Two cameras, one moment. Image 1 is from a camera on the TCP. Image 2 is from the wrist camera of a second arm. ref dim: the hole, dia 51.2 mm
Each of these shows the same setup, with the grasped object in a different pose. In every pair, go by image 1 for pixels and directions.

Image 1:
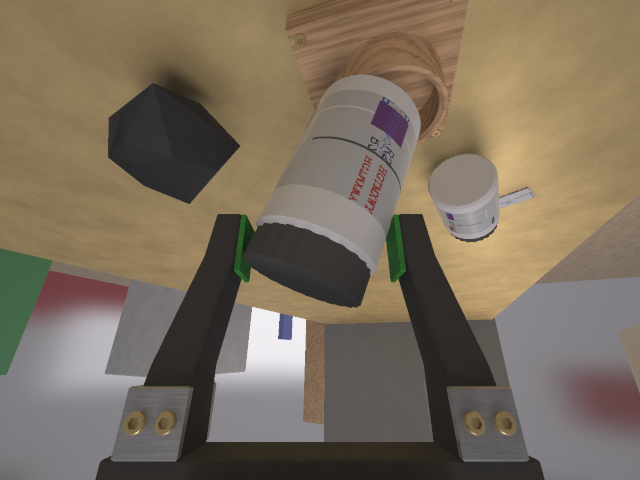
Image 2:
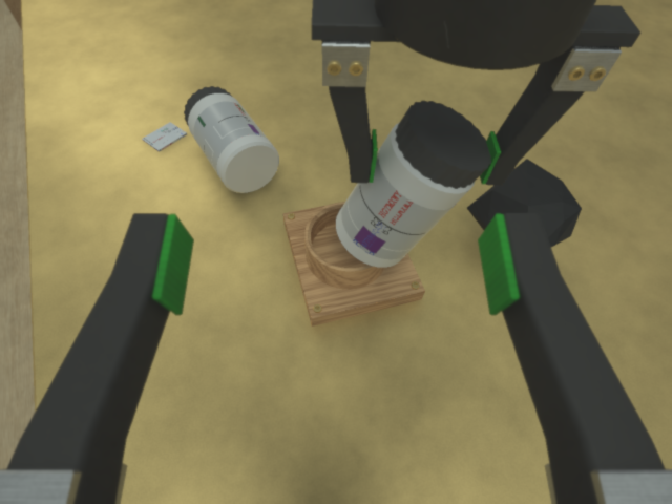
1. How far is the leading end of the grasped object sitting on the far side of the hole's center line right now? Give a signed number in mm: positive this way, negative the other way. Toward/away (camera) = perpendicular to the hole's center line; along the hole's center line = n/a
-12.8
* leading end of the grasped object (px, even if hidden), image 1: (368, 121)
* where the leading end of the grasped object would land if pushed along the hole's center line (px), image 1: (367, 103)
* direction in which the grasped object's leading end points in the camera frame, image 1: [0.36, -0.86, 0.35]
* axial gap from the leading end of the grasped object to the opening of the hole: 12.2 mm

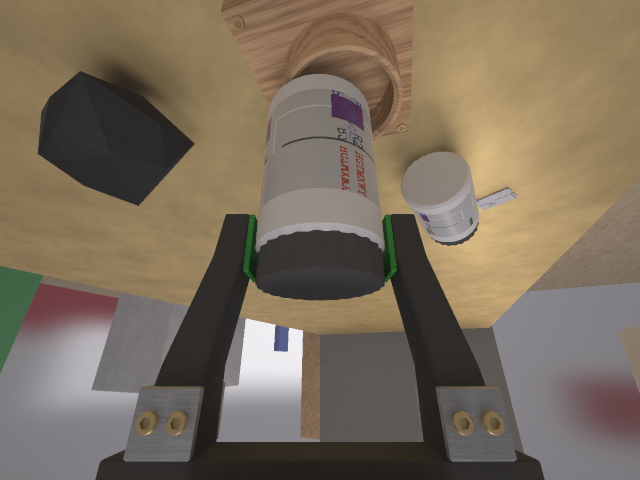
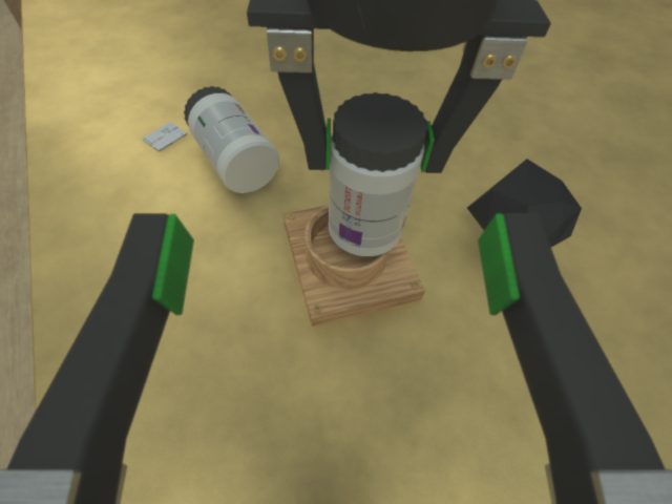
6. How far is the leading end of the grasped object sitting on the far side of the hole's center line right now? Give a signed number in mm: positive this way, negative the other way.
2.7
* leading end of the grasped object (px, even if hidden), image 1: (319, 119)
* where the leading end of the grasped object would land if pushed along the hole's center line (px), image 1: (319, 113)
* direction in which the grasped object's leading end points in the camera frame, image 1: [-0.01, -0.91, 0.41]
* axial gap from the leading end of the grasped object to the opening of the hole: 3.7 mm

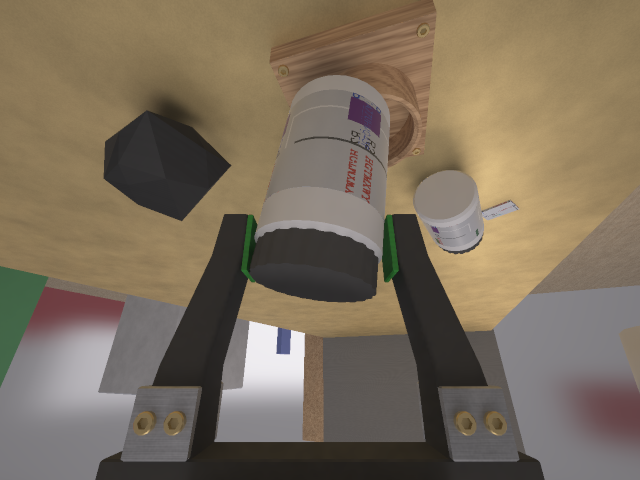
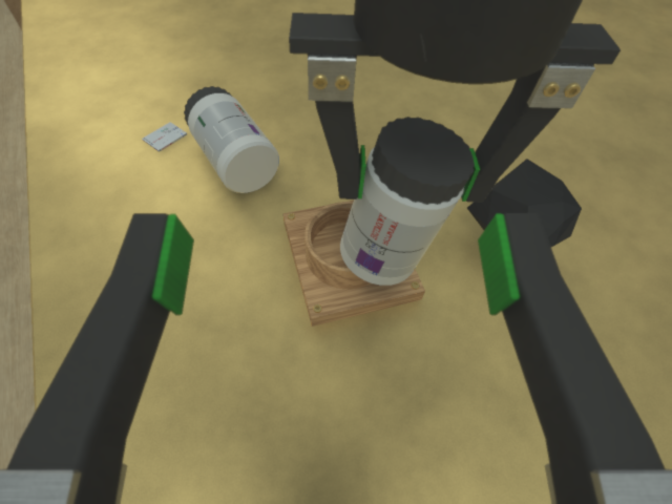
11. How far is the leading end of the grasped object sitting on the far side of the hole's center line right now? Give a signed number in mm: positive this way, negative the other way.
-21.8
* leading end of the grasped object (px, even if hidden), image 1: (339, 120)
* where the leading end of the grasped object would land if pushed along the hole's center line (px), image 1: (339, 112)
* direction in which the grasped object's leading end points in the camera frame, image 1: [0.15, -0.90, 0.41]
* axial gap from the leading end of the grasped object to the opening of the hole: 6.1 mm

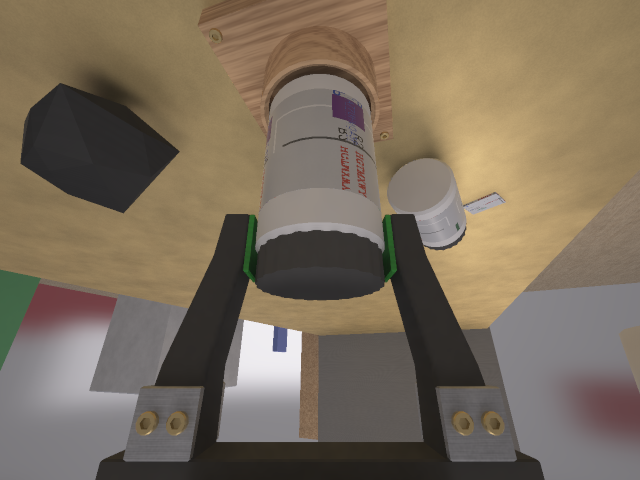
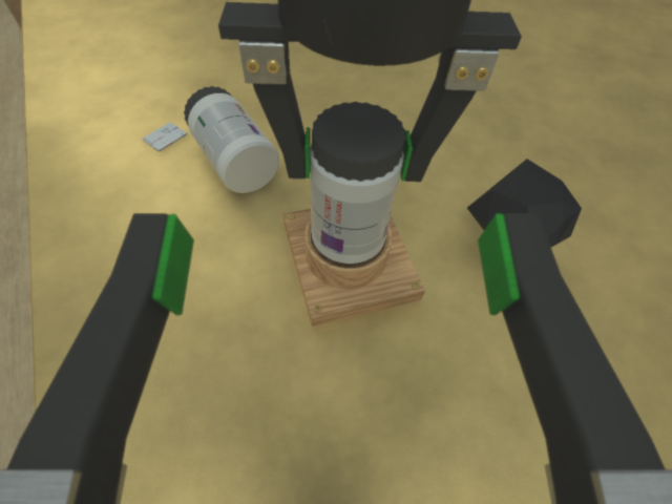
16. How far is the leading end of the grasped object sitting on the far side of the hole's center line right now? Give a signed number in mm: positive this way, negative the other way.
0.0
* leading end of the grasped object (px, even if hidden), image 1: (319, 119)
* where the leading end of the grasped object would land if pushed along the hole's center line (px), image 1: (319, 119)
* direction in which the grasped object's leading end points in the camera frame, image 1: [0.00, -0.91, 0.41]
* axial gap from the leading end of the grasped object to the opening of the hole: 0.2 mm
